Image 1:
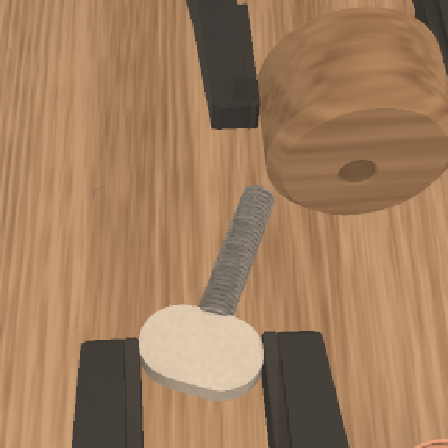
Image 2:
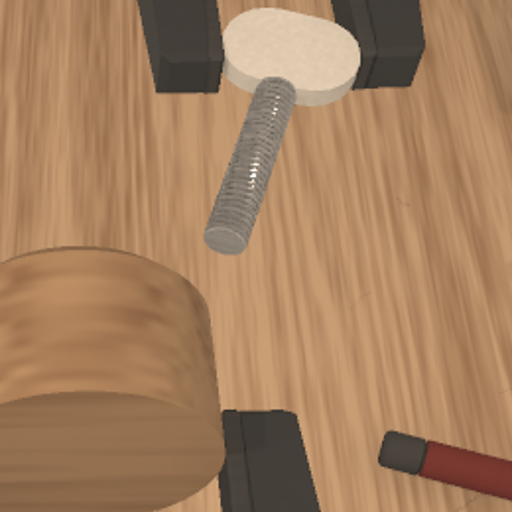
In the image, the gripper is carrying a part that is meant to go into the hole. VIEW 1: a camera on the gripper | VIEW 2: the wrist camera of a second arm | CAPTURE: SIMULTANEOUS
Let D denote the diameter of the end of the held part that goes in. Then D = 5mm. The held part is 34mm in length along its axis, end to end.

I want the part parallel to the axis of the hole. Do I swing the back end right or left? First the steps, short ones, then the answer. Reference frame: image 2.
Tip at (224, 242)
30 mm back along its center line: (292, 46)
If it were straight, that would be at (199, 48)
The difference has a component of 91.7 px right
At about 8.4 px/mm, that's 91.7 / 8.4 = 10.9 mm
Its back end leans asin(10.9 / 30) = 21° that way, so its tip points left
Answer: Left

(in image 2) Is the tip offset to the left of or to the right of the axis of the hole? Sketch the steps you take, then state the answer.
Tip at (224, 242), hole at (78, 324)
Gap along the axis ≈ 7.2 mm
Pushed straight in, it lands at (231, 296)
Its miss has a component of 154.2 px right
Scale that way ≈ 9.29 px/mm
Offset = 154.2 / 9.29 = 16.6 mm
Answer: Right

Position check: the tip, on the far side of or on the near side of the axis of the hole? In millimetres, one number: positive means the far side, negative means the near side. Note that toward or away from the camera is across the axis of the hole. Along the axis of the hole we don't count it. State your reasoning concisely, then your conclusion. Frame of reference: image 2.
Image 2: tip at (224, 242), hole at (78, 324)
Image 1: tip at (258, 196), hole at (357, 173)
Let g be the gap along the axis, d the offset away from image 2's camera, and s the offset to the right in image 2
s ≈ 16.6 mm
In image 2 it looks 8.2 mm out along the axis: 0.83 g - 0.55 d + 0.04 s = 8.2
In image 1 it looks 0.3 mm out along the axis: 0.79 g + 0.56 d - 0.23 s = 0.3
Solving: g = 7.2 mm, d = -2.8 mm
Answer: -2.8
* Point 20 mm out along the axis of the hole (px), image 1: (378, 283)
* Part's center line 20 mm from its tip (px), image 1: (219, 303)
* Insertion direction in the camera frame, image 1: [-0.02, -0.85, 0.52]
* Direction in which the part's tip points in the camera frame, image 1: [0.35, -0.78, 0.52]
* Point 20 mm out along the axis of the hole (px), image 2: (72, 184)
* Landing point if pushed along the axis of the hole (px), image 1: (254, 158)
